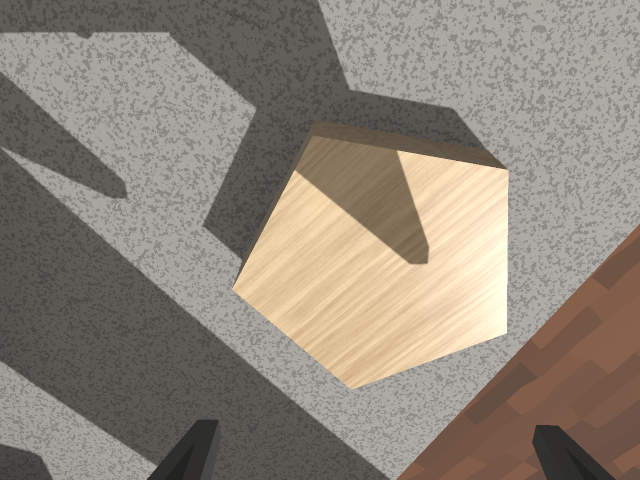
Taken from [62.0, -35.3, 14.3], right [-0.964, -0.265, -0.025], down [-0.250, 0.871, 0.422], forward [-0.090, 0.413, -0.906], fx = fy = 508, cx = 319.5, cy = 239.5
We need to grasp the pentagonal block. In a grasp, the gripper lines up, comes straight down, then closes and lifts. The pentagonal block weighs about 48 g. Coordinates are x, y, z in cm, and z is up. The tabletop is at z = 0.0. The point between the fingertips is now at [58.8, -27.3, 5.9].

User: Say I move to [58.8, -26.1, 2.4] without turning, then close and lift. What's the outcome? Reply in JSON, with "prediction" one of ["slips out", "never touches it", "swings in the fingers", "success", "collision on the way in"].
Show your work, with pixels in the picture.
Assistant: Open fingertips: [235, 367] and [471, 371]
Their height above the table: 2.4 cm
Way in: clear.
Between the pads: nothing. They close 0.4 cm short of it.
Answer: {"prediction": "never touches it"}

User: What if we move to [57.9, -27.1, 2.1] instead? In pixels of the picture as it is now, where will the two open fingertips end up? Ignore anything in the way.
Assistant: [274, 345] and [512, 348]
